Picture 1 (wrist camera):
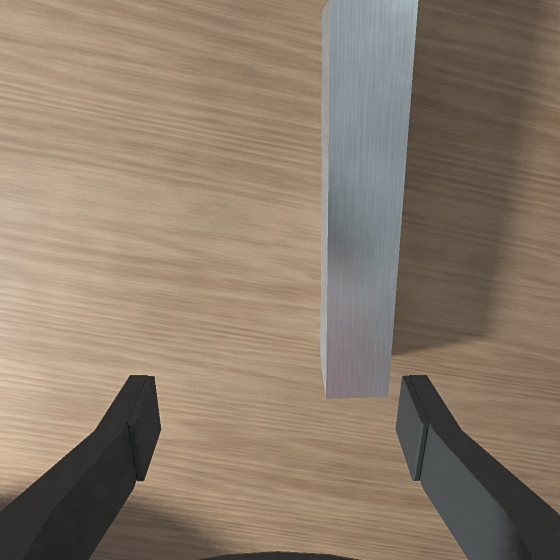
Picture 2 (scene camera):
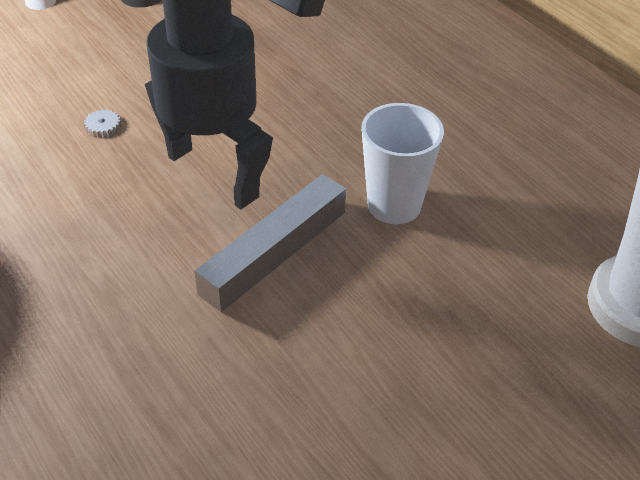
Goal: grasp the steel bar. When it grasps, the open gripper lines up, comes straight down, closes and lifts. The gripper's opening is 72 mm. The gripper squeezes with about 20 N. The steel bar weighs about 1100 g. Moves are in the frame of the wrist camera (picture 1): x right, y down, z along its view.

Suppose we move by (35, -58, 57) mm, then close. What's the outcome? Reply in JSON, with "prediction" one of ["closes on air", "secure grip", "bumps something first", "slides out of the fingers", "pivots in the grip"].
{"prediction": "secure grip"}

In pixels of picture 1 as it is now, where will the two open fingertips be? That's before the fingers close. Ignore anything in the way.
(277, 230) and (447, 230)

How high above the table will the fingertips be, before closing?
16 mm

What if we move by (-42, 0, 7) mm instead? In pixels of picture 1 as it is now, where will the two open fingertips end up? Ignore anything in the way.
(31, 398) and (259, 397)
